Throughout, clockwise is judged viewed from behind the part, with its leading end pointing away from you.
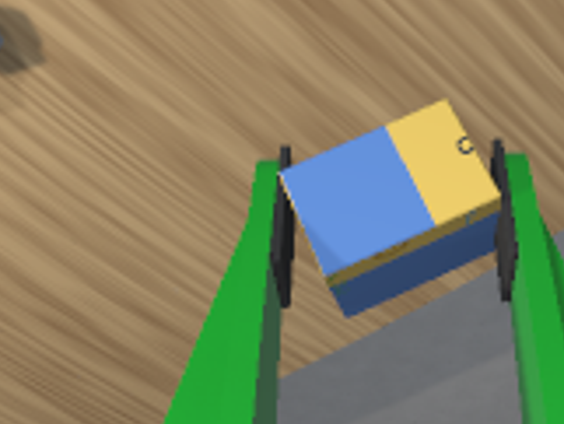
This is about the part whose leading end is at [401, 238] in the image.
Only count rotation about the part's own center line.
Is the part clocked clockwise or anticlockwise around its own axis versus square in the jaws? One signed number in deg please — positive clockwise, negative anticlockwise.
-23
